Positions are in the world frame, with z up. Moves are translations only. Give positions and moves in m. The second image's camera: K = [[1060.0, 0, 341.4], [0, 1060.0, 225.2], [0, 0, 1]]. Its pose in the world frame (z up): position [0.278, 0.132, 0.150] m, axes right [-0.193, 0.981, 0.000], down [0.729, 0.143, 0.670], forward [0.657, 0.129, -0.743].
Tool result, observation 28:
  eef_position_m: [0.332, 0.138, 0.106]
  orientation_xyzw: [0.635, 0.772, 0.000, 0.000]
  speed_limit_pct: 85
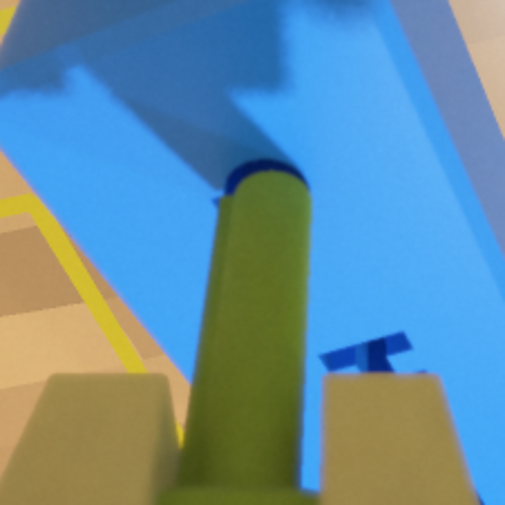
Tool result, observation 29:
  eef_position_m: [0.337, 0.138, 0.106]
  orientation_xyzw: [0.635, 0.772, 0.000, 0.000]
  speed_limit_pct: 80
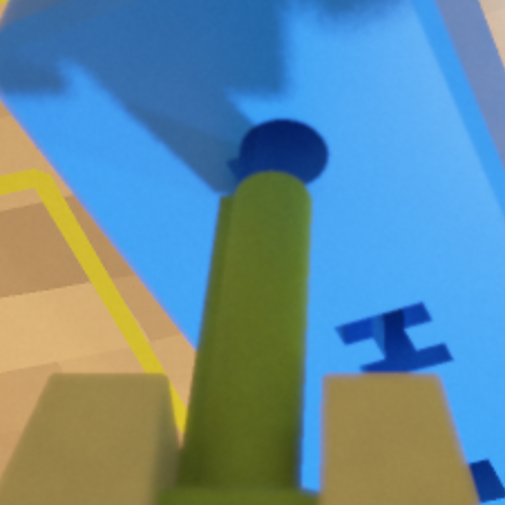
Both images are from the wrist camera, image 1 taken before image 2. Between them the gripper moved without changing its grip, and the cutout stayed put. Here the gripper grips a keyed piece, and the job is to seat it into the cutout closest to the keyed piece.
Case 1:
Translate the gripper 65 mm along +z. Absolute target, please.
[0.337, 0.138, 0.171]
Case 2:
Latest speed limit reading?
80%
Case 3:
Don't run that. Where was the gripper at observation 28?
[0.332, 0.138, 0.106]
